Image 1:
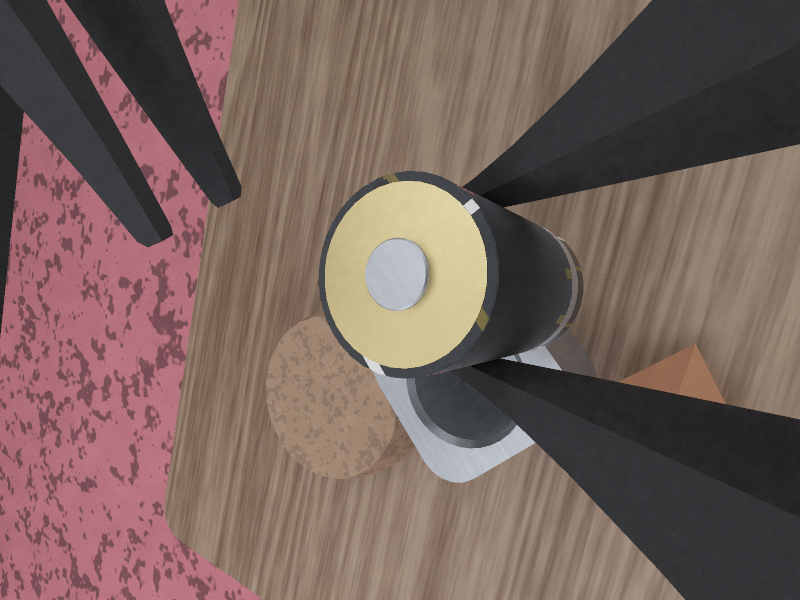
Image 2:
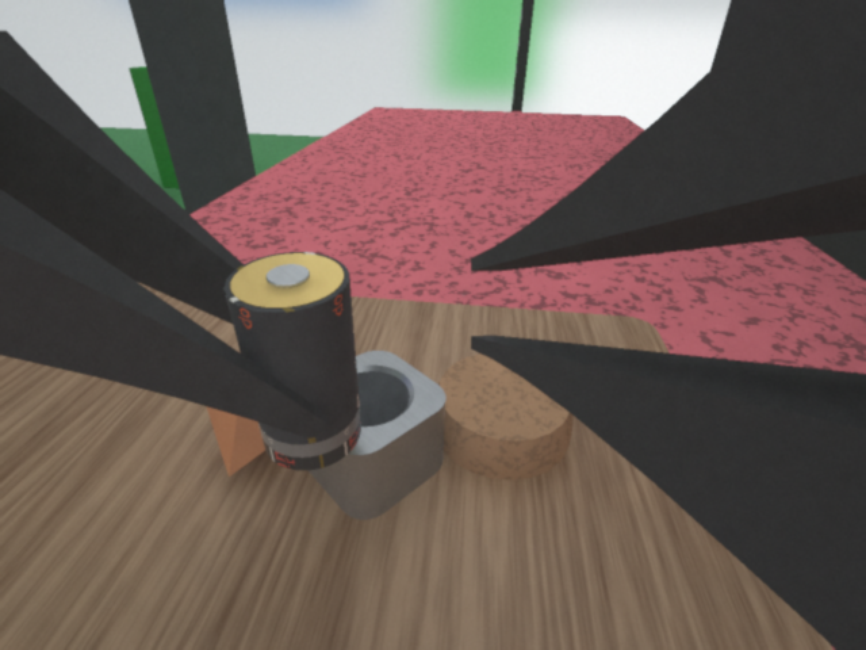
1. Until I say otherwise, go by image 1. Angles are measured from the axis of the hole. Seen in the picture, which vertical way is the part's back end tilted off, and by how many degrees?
Up, 2°
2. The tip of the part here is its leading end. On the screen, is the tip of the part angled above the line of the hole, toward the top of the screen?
No
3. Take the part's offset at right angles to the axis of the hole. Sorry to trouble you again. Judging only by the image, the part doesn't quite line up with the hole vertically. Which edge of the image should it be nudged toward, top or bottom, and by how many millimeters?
Bottom, 21.4 mm
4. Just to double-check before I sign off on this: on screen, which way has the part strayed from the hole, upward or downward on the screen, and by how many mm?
Upward, 21.4 mm
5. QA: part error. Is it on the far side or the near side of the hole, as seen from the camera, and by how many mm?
Near side, 25.9 mm
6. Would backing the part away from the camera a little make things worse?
No
